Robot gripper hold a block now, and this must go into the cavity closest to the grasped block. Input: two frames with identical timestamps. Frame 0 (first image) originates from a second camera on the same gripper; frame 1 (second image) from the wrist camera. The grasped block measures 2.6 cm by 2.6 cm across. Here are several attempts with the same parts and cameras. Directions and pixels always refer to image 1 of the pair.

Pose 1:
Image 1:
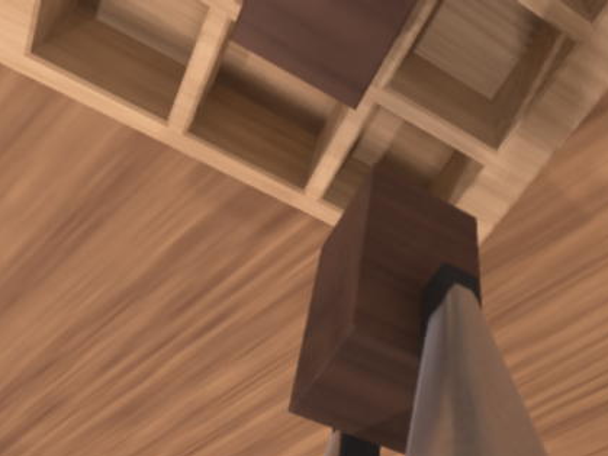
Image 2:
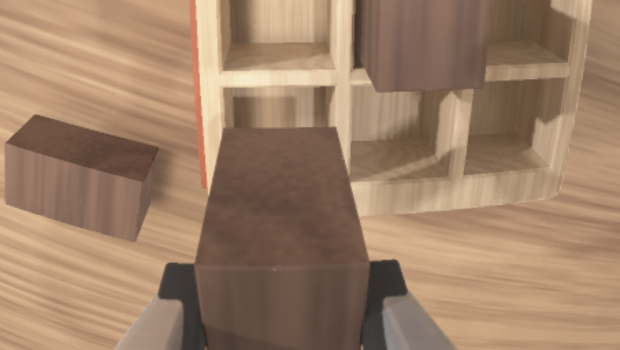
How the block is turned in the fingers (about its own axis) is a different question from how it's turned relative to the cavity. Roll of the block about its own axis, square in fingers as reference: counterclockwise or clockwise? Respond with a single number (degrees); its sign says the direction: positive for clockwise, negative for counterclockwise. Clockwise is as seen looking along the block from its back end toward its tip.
0

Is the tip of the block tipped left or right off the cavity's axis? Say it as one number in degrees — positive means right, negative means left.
0

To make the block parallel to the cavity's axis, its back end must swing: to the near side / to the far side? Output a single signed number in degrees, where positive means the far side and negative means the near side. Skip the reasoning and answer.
0

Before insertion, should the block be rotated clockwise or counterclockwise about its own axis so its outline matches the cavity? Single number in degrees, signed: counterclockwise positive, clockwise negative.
0

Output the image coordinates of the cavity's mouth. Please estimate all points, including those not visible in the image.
(401,184)

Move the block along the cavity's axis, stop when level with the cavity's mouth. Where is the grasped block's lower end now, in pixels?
(401,184)

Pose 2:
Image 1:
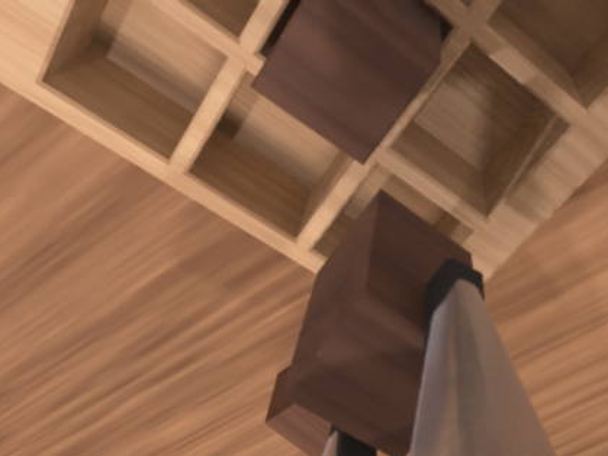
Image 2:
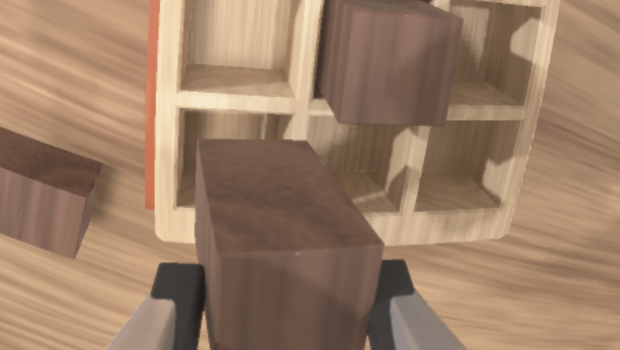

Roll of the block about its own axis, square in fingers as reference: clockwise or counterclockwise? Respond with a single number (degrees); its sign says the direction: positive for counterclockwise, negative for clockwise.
-5

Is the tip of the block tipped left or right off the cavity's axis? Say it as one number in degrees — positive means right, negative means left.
0

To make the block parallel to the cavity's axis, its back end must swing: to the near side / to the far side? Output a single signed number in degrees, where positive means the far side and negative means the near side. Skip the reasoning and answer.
7

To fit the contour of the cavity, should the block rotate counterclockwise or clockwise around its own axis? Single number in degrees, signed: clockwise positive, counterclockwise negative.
0

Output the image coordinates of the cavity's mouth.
(392,241)

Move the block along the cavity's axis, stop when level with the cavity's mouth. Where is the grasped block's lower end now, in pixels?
(396,229)

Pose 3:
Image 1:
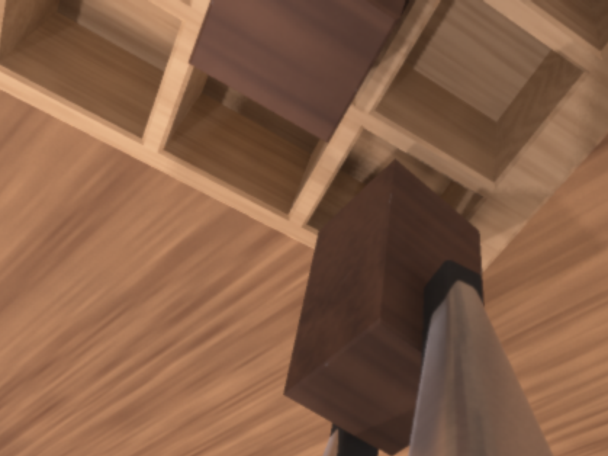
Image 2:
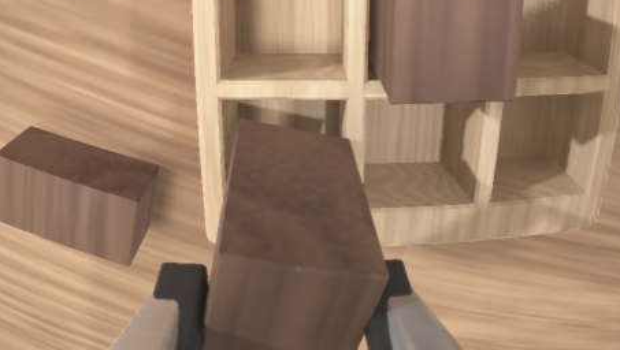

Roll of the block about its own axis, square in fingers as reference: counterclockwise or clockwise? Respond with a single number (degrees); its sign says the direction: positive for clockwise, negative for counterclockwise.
13

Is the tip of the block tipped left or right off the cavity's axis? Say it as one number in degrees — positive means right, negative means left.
-4

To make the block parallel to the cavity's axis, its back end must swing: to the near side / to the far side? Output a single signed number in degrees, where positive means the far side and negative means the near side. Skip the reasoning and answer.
2

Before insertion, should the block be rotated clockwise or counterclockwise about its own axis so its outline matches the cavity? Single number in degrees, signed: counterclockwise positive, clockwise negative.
13

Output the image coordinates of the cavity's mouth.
(391,213)

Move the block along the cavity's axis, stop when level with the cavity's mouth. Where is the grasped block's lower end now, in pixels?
(401,219)

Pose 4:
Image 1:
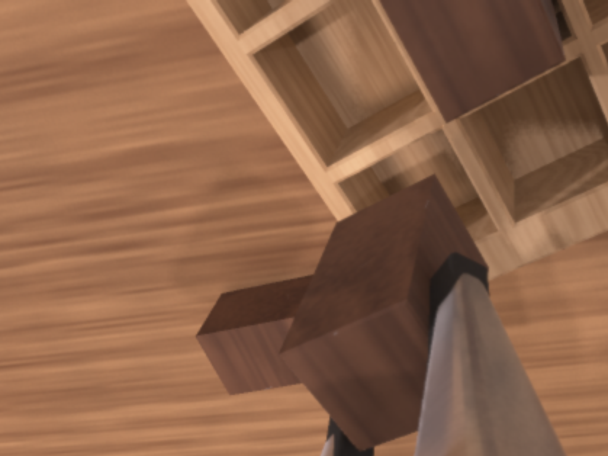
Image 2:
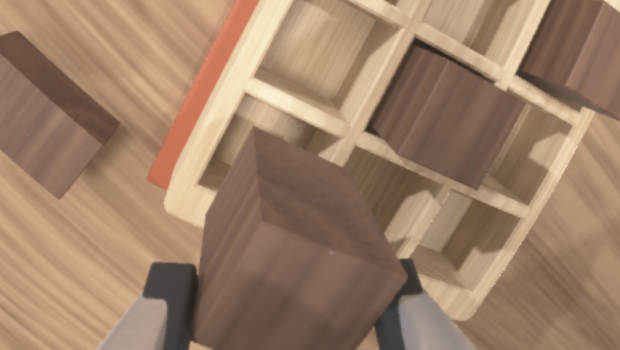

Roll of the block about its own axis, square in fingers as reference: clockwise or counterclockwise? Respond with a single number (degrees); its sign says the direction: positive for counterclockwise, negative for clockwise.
-28

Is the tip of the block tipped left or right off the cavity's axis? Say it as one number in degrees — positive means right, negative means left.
0

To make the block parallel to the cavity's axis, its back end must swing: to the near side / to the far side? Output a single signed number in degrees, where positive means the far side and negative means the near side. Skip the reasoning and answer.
0

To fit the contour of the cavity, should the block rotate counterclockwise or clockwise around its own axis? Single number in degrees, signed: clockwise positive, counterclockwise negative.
0

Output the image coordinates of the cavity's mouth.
(418,208)

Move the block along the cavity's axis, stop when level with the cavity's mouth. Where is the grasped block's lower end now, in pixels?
(421,208)
